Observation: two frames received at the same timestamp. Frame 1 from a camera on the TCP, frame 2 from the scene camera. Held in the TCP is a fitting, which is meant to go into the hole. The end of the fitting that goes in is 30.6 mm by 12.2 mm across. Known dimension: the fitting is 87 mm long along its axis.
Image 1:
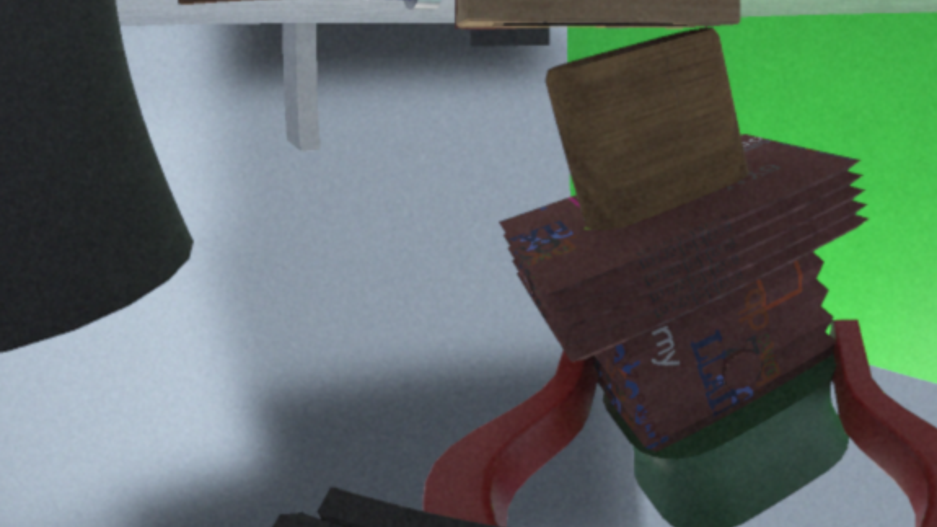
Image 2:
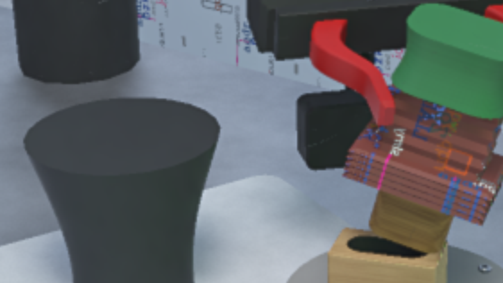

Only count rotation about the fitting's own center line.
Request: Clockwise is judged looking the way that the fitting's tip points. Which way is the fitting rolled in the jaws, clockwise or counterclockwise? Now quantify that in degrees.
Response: Clockwise, 32 deg
